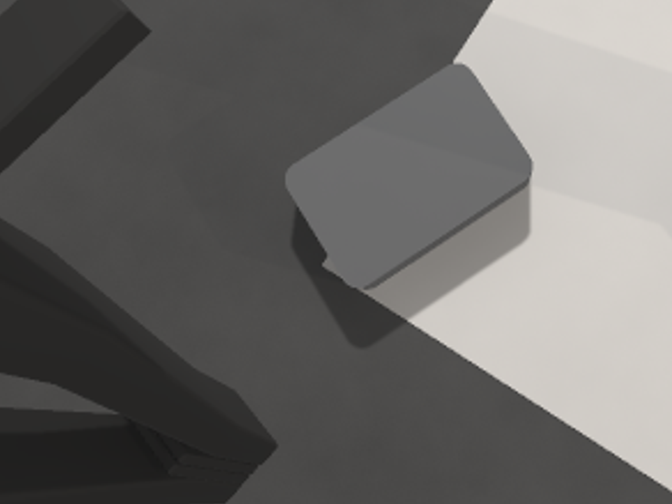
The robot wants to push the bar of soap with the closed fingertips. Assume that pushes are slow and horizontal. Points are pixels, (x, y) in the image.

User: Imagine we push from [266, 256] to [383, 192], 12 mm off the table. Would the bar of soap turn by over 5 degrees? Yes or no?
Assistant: No
